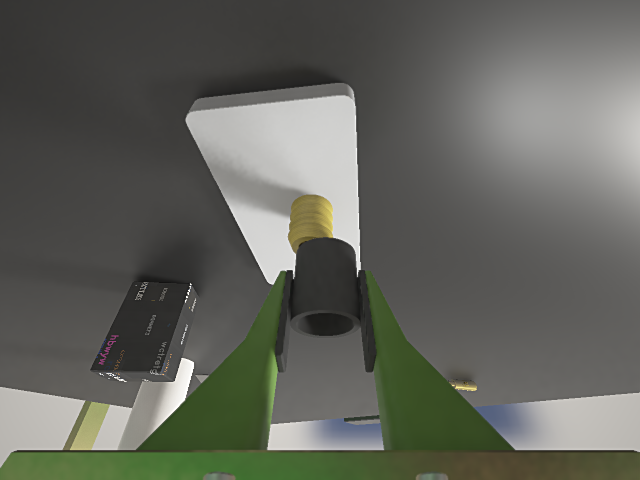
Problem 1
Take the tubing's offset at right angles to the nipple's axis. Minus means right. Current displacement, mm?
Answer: -5.9 mm
